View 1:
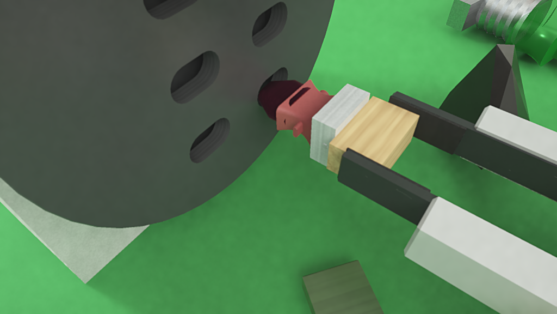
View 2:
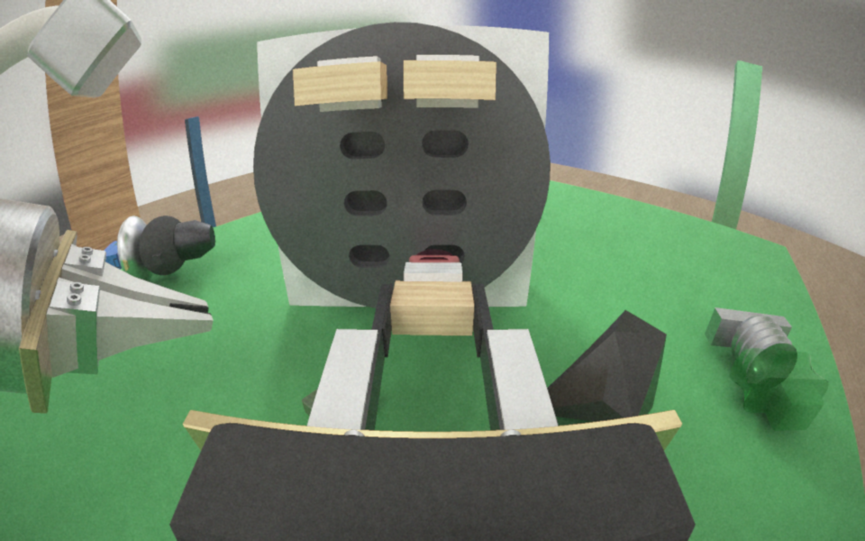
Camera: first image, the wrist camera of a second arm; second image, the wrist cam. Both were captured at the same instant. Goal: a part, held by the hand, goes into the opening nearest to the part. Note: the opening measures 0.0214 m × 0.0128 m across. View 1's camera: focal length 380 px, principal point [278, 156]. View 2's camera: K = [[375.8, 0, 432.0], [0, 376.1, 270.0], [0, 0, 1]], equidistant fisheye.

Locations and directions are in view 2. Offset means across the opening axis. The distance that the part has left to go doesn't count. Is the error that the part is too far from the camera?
No

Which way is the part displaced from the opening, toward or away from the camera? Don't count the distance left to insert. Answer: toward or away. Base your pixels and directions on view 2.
toward

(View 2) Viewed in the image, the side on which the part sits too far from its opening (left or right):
Left
